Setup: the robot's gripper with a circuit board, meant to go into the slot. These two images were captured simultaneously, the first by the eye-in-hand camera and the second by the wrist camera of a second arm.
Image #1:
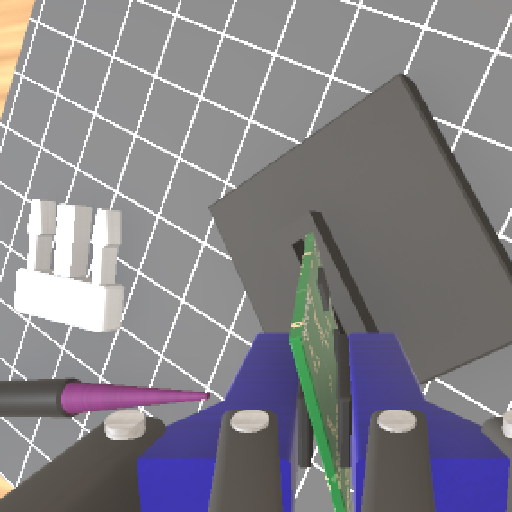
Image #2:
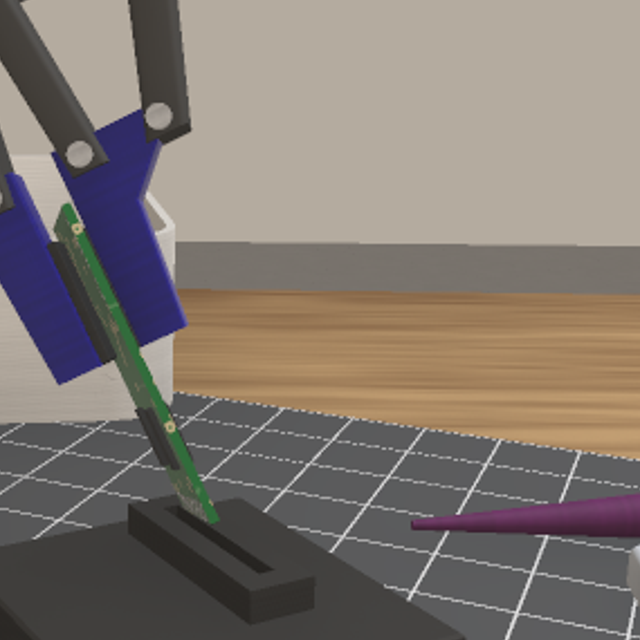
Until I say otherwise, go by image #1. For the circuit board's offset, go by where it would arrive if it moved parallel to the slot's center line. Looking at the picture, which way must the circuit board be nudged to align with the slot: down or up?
Down

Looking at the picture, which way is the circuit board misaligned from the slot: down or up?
Up

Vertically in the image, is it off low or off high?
High

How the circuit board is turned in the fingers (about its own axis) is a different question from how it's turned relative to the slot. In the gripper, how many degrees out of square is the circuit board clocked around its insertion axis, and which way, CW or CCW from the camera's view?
13° CCW

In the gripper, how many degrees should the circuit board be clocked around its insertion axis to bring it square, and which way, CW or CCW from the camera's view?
13° CW

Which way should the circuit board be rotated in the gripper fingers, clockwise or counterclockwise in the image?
Clockwise

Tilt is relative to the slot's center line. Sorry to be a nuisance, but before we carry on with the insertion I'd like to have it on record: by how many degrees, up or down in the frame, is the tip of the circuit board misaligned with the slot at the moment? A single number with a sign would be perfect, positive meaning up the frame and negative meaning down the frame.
+19°

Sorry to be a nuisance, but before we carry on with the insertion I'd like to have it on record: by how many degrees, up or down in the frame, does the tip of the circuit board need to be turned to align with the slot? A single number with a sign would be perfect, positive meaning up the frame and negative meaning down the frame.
-19°

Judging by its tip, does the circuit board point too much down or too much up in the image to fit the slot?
up

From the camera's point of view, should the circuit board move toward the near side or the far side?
Toward the far side.

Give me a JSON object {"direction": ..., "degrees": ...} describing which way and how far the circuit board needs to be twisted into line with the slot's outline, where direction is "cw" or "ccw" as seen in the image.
{"direction": "ccw", "degrees": 19}

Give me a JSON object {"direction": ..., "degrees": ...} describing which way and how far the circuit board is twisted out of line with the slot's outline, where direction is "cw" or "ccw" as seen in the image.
{"direction": "cw", "degrees": 19}

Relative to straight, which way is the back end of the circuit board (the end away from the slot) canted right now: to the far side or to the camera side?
Camera side

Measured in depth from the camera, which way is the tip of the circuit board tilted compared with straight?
Away from the camera
